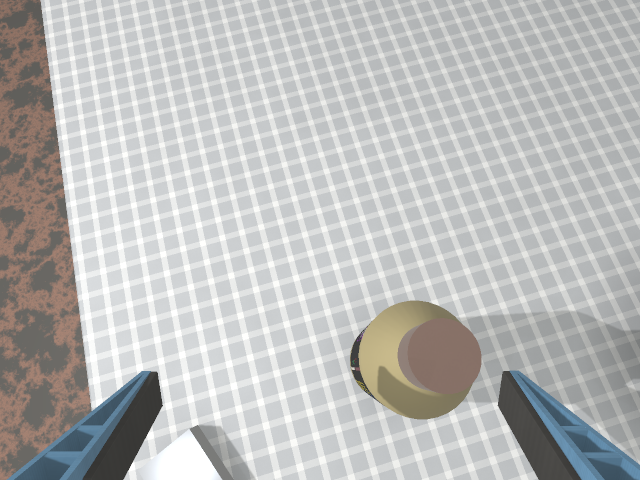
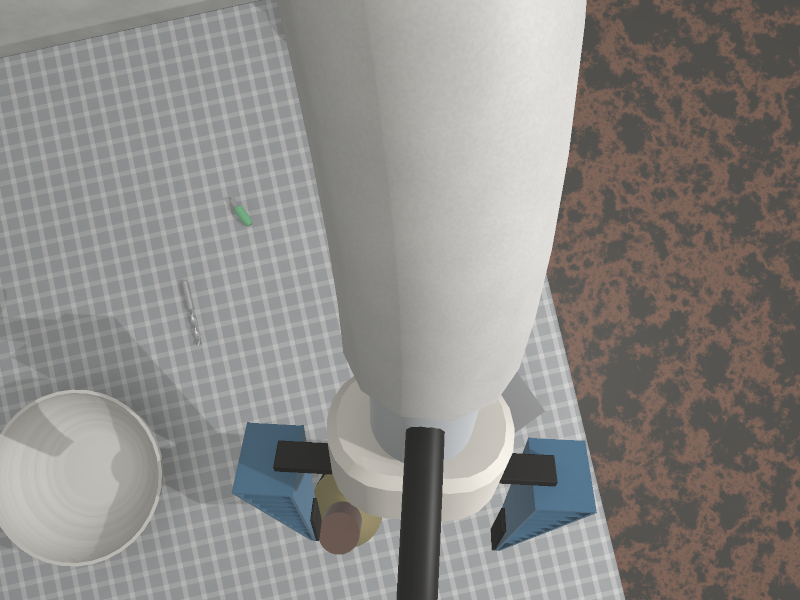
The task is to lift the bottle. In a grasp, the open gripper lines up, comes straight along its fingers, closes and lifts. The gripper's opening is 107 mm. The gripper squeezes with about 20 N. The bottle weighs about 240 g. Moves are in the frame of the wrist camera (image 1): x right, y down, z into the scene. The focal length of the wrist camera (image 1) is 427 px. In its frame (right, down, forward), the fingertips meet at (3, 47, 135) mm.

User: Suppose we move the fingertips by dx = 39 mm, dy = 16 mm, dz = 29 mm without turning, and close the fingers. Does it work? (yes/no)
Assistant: no

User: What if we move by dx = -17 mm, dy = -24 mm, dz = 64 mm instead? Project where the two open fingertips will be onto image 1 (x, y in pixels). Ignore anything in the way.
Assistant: (176, 289) and (404, 287)

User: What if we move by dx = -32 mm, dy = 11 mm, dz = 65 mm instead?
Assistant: (145, 364) and (372, 364)

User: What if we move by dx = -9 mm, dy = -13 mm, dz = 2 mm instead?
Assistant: (135, 345) and (468, 344)

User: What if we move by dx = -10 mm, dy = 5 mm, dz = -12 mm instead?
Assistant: (113, 418) and (483, 418)

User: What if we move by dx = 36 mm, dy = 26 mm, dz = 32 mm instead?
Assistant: (282, 425) and (556, 425)

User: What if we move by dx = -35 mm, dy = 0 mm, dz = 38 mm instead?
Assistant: (109, 355) and (372, 355)

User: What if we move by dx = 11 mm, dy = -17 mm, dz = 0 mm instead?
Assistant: (194, 335) and (533, 334)

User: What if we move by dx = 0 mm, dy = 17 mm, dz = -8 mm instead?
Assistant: (150, 455) and (511, 456)
